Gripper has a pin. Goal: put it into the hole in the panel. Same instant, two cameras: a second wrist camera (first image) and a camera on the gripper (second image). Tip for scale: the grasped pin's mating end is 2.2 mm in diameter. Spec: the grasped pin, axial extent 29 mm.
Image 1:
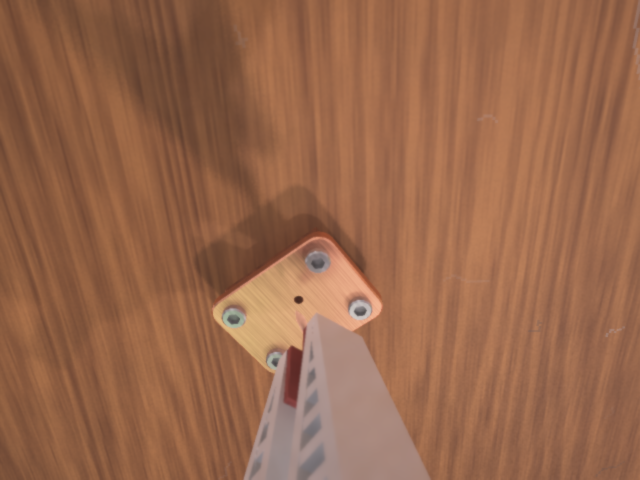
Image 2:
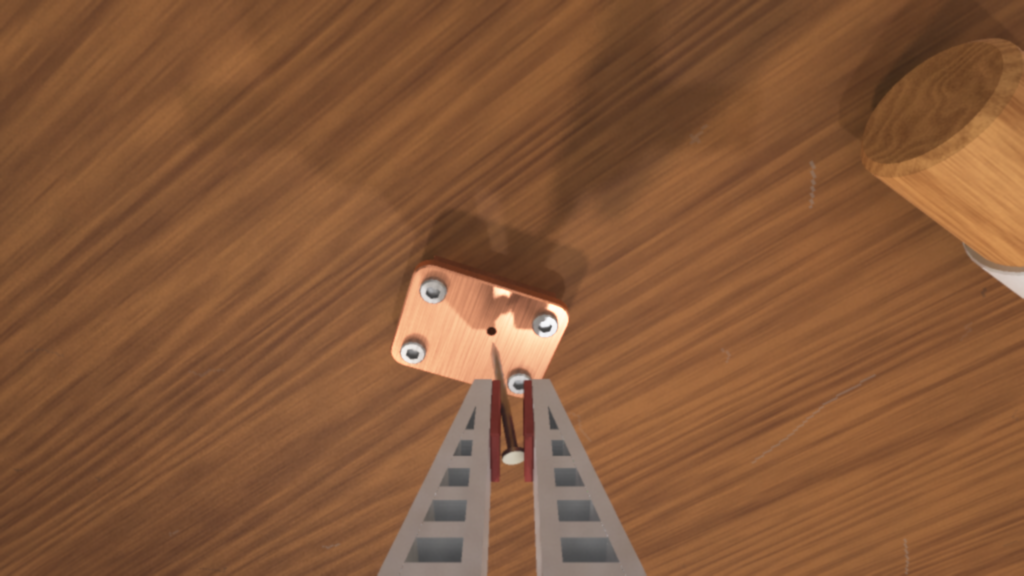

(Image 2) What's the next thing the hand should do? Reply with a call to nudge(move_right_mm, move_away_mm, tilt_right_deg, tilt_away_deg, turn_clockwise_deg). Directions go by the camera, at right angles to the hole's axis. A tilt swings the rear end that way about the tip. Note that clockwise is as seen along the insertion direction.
nudge(-0.4, 0.8, -10, -16, 0)
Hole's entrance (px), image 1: (298, 299)
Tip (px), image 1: (296, 310)
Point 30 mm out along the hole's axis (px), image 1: (293, 380)
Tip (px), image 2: (492, 342)
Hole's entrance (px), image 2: (491, 331)
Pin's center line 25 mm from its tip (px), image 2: (510, 437)
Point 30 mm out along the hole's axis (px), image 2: (486, 413)
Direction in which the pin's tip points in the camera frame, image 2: [-0.16, -0.69, 0.71]
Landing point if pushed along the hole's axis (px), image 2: (493, 328)
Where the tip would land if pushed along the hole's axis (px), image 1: (297, 297)
